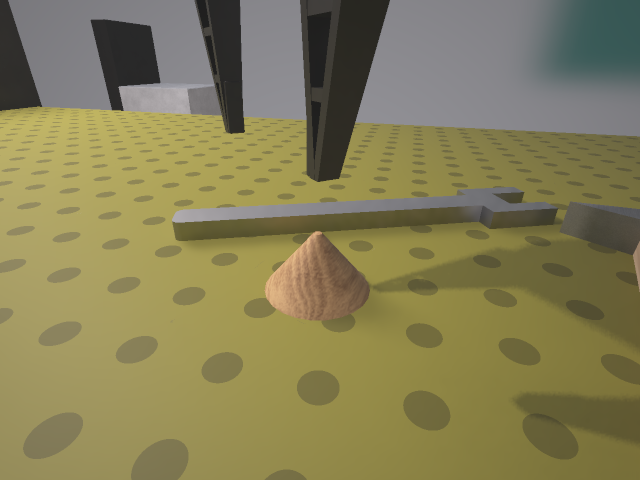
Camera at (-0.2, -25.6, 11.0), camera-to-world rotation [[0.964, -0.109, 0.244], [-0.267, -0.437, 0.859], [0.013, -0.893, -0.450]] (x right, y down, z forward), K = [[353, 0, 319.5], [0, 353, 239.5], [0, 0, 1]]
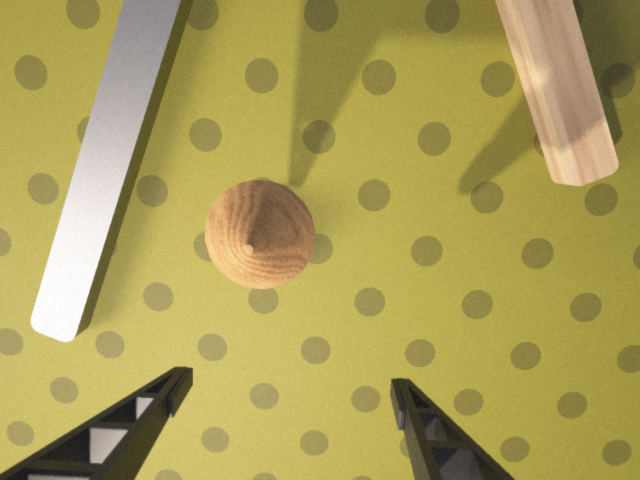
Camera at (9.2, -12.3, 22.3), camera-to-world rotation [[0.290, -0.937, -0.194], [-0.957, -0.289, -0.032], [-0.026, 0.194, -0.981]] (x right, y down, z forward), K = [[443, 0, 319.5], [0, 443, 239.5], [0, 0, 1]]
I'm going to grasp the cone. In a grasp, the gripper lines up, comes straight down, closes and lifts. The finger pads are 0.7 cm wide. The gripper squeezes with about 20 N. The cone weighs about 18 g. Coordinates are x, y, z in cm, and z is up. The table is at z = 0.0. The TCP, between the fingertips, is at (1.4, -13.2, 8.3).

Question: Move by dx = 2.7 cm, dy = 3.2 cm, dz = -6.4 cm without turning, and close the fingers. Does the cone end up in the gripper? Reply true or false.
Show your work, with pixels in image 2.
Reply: Open fingertips: (183, 240) and (327, 247)
Their height above the table: 1.8 cm
Way in: clear.
The fingers overlap it by 1.4 cm from their tips.
They meet a corner or a slope.
That's too steep for friction to hold.
Answer: false

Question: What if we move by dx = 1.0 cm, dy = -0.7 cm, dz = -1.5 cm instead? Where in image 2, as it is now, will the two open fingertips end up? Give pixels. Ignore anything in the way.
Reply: (229, 337) and (411, 347)

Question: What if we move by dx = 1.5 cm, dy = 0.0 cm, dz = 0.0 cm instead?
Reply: (204, 335) and (405, 346)

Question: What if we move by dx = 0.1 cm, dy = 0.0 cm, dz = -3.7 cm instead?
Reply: (219, 332) and (379, 340)

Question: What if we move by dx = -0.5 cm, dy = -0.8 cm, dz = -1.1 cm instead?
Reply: (220, 378) and (403, 387)
